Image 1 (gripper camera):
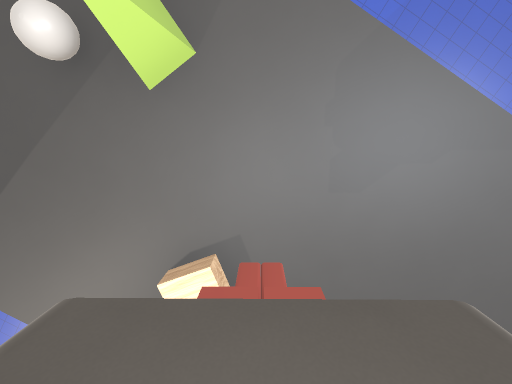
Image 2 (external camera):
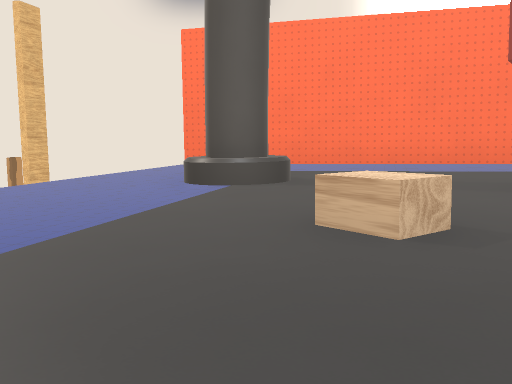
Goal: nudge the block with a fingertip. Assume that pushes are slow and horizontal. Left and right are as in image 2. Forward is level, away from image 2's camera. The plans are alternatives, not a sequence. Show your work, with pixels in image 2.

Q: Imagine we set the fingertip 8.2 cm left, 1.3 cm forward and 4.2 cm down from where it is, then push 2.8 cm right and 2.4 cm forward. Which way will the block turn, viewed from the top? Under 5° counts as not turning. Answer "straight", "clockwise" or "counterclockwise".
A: Center of mass: (380, 200)
Path: (289, 198) to (356, 190)
Looking along the push, its line passes 0.6 cm left of the center of mass.
Pushing on the left turns it clockwise.
Answer: clockwise

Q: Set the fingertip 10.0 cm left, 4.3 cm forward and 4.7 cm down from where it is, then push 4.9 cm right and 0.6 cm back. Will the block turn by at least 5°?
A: Center of mass: (380, 200)
Path: (239, 203) to (366, 203)
Looking along the push, its line passes 0.1 cm right of the center of mass.
The fingertip meets that side 44° from head-on, so it slides along it, and the force ends up left of the center of mass.
That turns it clockwise.
Answer: Yes.
